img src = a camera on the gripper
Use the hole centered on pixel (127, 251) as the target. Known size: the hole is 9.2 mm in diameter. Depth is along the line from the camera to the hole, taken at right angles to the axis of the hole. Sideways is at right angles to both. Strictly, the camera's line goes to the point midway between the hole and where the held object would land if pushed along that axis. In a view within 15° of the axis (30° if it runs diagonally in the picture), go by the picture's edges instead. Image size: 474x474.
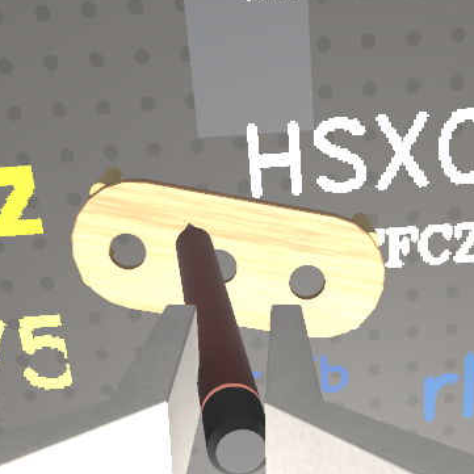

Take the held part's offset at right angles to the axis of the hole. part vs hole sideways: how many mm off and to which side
11.5 mm, right

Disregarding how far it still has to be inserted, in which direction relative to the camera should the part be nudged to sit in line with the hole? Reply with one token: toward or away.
away

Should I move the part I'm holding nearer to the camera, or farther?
I should move it farther.

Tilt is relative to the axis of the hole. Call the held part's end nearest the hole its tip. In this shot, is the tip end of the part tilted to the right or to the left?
It's tilted to the left.

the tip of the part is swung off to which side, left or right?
left
